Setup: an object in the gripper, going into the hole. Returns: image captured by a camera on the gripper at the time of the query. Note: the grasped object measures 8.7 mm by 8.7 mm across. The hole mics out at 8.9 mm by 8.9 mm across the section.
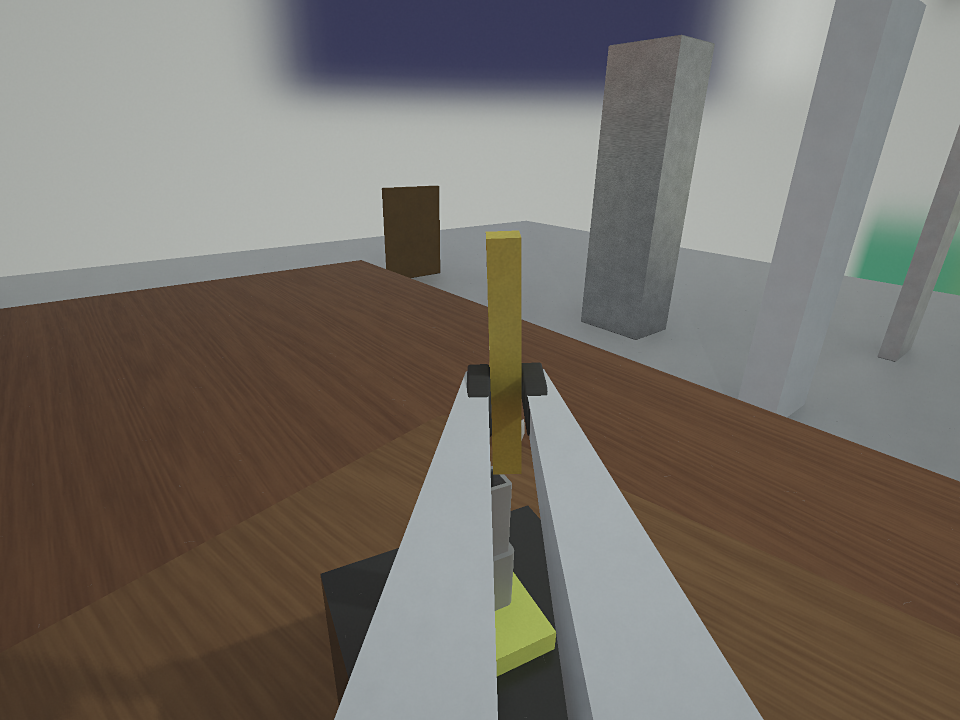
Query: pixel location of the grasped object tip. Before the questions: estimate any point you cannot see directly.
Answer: (506, 465)

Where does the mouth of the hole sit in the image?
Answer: (488, 478)

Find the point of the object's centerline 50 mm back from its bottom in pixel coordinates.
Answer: (504, 315)

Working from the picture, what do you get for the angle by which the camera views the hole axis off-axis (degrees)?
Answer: 54 degrees

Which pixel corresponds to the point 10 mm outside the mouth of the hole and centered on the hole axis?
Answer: (489, 453)

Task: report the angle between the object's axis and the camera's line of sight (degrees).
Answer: 53 degrees

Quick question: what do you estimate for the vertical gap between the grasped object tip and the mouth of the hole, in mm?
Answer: 10.7 mm

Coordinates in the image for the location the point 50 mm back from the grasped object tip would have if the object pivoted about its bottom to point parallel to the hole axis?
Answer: (513, 312)

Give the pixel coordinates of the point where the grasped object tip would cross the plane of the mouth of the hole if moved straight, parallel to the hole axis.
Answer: (505, 493)

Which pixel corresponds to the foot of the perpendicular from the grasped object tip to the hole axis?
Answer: (489, 451)

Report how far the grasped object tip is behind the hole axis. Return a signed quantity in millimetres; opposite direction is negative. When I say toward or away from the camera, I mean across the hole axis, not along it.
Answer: -7.2

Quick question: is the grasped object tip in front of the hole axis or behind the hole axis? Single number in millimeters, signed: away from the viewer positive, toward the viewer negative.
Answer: -7.2

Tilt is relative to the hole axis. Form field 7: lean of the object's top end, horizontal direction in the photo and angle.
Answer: Left, 3°

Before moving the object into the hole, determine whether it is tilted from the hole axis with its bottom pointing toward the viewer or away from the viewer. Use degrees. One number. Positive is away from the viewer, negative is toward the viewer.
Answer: 3

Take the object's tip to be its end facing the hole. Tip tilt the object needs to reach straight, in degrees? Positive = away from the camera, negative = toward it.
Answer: -3°

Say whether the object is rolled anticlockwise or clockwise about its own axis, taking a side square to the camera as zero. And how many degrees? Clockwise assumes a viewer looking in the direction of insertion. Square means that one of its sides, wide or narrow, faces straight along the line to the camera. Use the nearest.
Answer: anticlockwise, 2 degrees

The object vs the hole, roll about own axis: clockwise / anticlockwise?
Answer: clockwise

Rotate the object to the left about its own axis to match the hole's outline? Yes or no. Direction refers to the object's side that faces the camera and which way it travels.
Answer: no
